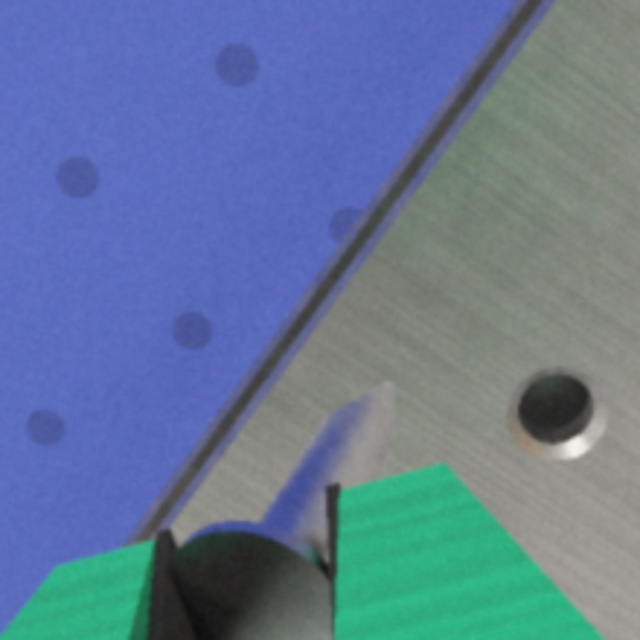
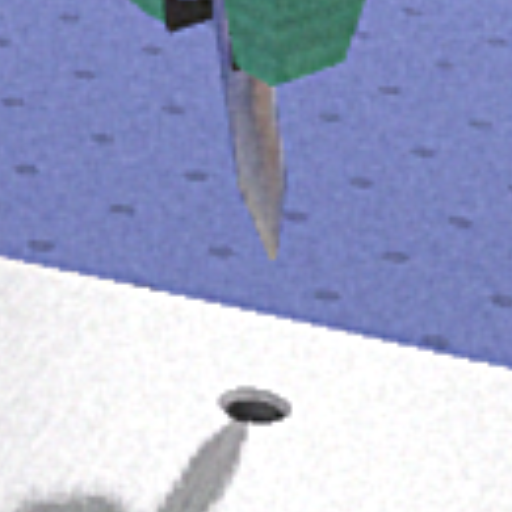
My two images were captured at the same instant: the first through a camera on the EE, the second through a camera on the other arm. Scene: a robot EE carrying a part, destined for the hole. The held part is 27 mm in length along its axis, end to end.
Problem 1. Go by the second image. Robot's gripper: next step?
Tilt the part's tail end 15 deg right and 13 deg toward the camera, pivoting on its leading end. Move the part 1.4 cm toward the camera. Then guide it straight in.
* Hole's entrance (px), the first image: x=557, y=414
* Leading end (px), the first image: x=389, y=385
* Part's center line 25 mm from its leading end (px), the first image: x=264, y=593
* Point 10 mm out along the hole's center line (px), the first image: x=573, y=469
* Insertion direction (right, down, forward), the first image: [0.04, -0.44, 0.90]
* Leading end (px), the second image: x=273, y=259
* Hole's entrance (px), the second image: x=254, y=405
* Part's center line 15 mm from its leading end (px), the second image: x=251, y=104
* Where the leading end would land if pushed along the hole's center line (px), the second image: x=263, y=338
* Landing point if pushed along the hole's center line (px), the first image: x=386, y=342
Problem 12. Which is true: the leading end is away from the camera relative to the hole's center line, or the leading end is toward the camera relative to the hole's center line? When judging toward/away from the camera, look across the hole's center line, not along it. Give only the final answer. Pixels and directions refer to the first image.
Toward
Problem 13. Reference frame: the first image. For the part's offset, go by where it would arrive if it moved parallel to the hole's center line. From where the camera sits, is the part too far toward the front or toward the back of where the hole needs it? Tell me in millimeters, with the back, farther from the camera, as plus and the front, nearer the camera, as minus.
-8 mm
